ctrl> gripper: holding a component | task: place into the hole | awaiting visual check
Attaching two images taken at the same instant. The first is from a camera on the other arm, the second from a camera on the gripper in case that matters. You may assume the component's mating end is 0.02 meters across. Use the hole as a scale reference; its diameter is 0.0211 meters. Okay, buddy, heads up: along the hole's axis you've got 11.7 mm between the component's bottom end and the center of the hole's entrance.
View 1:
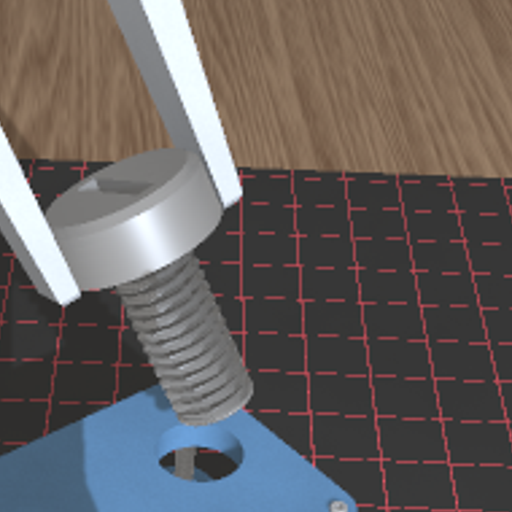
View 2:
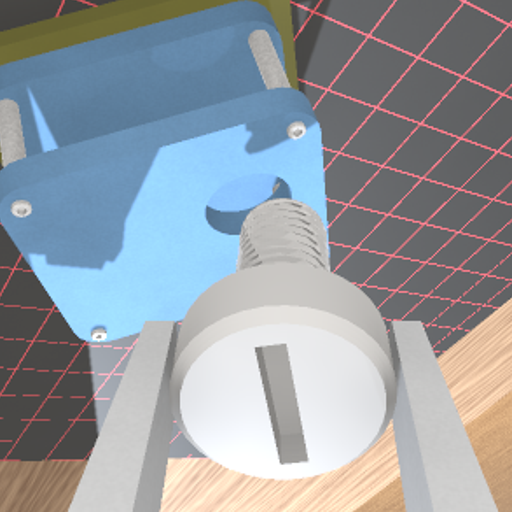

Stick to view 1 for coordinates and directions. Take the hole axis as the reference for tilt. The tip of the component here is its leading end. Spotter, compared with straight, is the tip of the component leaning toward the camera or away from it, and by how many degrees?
Toward the camera, 10°
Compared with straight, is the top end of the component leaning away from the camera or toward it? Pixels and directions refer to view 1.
Away
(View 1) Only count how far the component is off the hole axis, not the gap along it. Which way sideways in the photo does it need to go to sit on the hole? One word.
left
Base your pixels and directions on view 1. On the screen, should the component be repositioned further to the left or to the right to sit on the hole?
It should be repositioned further to the left.
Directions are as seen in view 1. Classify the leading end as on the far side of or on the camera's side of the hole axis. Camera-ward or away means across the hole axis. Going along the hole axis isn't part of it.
Far side
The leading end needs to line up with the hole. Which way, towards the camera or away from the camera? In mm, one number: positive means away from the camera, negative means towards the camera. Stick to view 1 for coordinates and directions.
-4.1
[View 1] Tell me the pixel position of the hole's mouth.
[199, 451]
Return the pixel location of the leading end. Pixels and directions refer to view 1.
[216, 403]
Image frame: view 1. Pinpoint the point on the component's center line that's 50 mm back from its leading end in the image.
[129, 216]
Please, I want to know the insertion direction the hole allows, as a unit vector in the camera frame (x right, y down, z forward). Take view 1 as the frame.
[-0.01, 0.76, 0.65]
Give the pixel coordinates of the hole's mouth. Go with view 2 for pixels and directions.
[249, 205]
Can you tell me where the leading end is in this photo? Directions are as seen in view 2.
[283, 235]
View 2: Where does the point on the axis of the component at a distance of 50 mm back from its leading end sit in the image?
[283, 378]
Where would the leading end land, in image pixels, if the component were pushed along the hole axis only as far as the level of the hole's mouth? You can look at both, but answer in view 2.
[269, 197]
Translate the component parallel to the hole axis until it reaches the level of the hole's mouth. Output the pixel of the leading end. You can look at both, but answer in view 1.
[213, 441]
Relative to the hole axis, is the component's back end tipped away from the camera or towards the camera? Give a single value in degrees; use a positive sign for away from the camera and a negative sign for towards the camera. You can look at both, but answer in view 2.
-26
